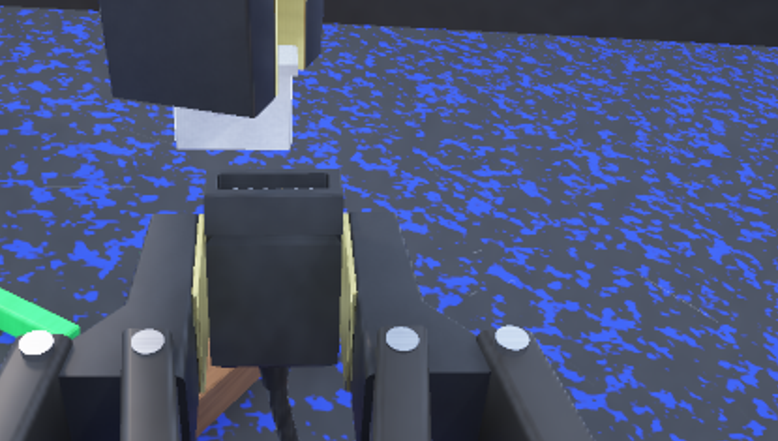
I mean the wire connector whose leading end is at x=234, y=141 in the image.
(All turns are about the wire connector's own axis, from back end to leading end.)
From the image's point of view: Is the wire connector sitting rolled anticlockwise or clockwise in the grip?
Anticlockwise
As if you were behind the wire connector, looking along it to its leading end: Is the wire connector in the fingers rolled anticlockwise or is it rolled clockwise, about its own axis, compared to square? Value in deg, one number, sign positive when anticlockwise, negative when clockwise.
22
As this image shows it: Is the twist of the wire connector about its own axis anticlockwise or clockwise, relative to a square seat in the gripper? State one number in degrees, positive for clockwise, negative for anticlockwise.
-22
